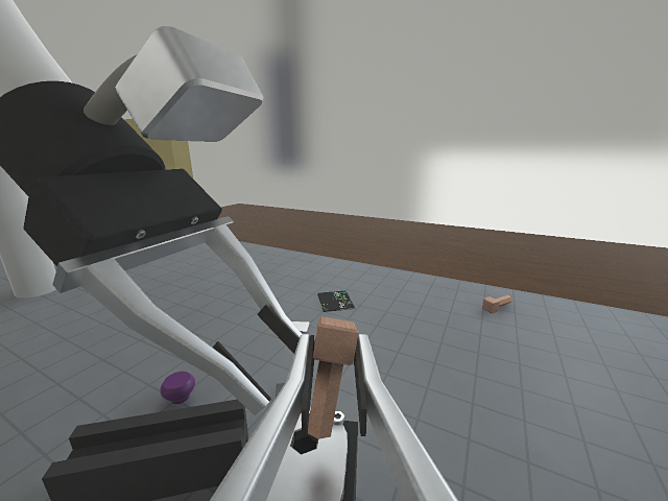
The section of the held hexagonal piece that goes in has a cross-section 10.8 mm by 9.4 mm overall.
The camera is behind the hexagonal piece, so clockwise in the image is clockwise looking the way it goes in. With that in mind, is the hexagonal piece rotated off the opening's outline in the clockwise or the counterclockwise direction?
It's rotated off in the counterclockwise direction.

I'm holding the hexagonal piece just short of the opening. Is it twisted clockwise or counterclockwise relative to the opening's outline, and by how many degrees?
Counterclockwise, 7.4 degrees.

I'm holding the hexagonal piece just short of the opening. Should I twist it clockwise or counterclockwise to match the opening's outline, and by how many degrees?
Clockwise, 7.4 degrees.

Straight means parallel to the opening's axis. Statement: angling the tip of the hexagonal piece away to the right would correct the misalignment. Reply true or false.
true

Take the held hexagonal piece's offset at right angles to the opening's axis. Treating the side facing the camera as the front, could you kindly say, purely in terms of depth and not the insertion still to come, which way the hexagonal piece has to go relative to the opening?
Toward the back

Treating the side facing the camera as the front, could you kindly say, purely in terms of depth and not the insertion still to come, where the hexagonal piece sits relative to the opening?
In front of it

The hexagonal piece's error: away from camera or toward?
Toward the camera.

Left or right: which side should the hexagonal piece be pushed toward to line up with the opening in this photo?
left

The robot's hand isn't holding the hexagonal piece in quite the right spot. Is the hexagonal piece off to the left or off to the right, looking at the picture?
It's off to the right.

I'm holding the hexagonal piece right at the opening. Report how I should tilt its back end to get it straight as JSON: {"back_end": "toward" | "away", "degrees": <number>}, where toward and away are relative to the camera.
{"back_end": "toward", "degrees": 18.7}

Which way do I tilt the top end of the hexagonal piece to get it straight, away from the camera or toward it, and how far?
Toward the camera, 18.7 degrees
